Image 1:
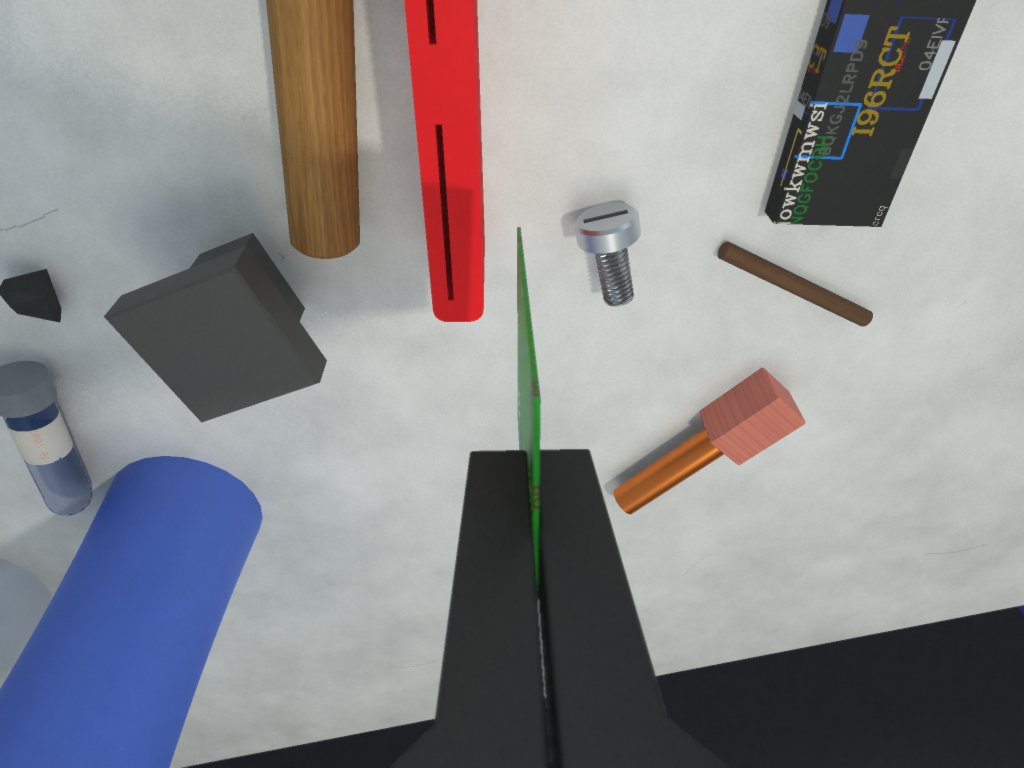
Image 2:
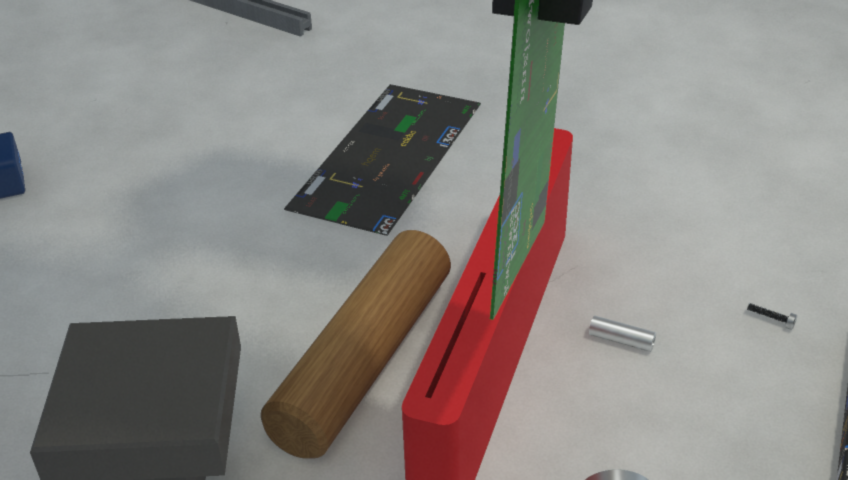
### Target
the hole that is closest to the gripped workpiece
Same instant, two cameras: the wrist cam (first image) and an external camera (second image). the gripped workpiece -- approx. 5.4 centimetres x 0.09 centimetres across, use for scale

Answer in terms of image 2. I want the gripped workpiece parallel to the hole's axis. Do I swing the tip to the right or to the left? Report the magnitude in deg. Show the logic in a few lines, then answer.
Tip at (519, 267)
50 mm back along its center line: (536, 81)
If it were straight, that would be at (526, 99)
The difference has a component of 10.6 px to the right
At about 4.36 px/mm, that's 10.6 / 4.36 = 2.4 mm
Its tail end leans asin(2.4 / 50) = 3° that way, so its tip points to the left
So: Right, 3 degrees

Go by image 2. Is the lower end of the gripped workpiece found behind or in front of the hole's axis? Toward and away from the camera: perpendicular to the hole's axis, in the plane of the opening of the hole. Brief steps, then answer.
Image 2: tip at (519, 267), hole at (457, 331)
Image 1: tip at (519, 330), hole at (445, 220)
Let g be the gap along the axis, d the offset away from image 2's camera, and s the offset to the right in image 2
s ≈ 16.5 mm
In image 2 it looks 16.3 mm out along the axis: 0.72 g + 0.69 d - 0.02 s = 16.3
In image 1 it looks 24.6 mm out along the axis: 0.43 g - 0.81 d - 0.39 s = 24.6
Solving: g = 39.6 mm, d = -17.3 mm
So: In front

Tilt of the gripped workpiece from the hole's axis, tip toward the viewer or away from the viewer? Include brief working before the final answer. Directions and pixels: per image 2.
Tip at (519, 267)
50 mm back along its center line: (536, 81)
If it were straight, that would be at (526, 99)
The difference has a component of 21.7 px away from the viewer
At about 2.27 px/mm, that's 21.7 / 2.27 = 9.6 mm
Its tail end leans asin(9.6 / 50) = 11° that way, so its tip points toward the viewer
So: Toward
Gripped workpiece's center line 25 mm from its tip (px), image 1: (522, 373)
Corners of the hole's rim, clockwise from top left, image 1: (435, 126), (442, 126), (453, 299), (448, 299)
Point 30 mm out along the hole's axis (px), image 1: (438, 271)
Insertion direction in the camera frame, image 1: [-0.02, -0.63, 0.78]
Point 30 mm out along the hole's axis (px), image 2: (457, 252)
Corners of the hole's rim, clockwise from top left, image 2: (480, 273), (485, 274), (431, 397), (425, 395)
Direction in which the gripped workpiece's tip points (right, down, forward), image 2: [-0.04, 0.88, 0.47]
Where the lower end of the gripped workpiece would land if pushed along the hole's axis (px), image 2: (514, 375)
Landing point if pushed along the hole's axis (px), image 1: (515, 256)
